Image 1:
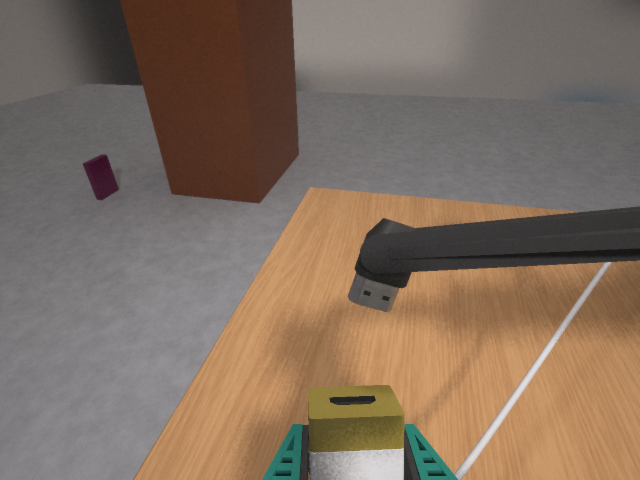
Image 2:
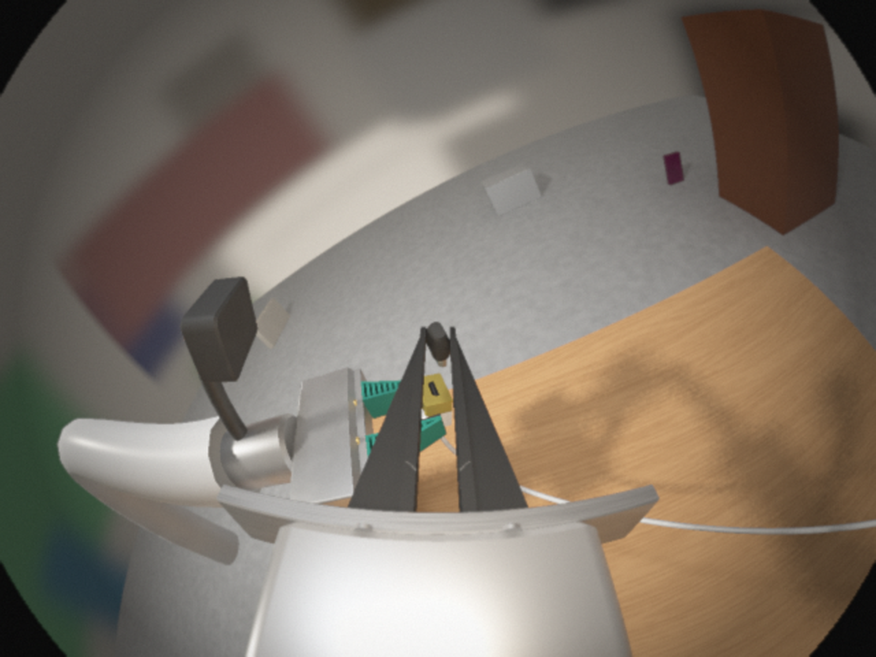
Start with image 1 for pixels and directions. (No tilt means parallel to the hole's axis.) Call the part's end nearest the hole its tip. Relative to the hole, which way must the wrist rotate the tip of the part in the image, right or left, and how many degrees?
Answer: Right, 19 degrees
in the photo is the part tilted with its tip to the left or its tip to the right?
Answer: left
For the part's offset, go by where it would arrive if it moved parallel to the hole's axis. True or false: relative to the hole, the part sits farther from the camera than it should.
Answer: True
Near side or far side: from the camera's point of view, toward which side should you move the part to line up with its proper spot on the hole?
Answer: Near side
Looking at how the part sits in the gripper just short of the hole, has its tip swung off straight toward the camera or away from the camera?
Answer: Its tip has swung 4° away from the camera.
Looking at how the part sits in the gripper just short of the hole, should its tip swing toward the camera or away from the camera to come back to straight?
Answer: Its tip should swing 4° toward the camera.
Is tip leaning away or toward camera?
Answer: away
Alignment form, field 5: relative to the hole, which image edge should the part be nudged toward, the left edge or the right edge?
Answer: Left edge
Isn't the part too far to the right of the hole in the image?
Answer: Yes
